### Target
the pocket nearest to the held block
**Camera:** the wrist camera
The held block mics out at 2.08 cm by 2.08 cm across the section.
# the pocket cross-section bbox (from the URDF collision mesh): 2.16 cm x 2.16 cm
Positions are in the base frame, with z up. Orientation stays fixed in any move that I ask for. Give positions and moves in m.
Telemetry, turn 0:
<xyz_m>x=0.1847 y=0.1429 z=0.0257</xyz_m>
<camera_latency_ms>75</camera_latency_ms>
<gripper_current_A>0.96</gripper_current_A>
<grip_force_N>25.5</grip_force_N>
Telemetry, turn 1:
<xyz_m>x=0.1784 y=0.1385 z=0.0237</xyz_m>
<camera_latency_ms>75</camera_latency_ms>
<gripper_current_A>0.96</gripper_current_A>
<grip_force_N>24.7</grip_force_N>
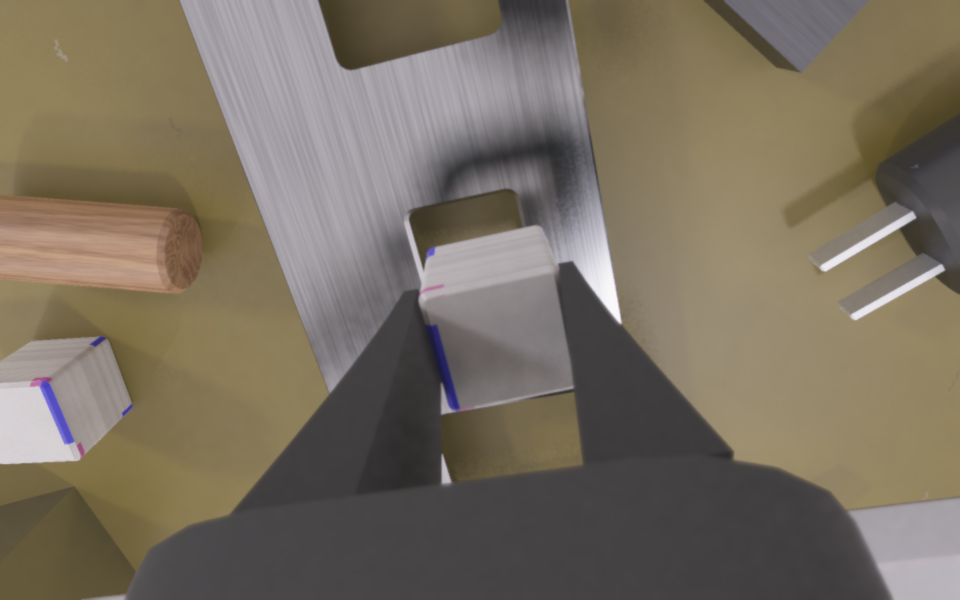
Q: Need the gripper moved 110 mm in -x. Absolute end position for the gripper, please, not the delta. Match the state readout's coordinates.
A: x=0.0684 y=0.1385 z=0.0237

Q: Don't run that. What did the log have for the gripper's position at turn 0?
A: x=0.1847 y=0.1429 z=0.0257
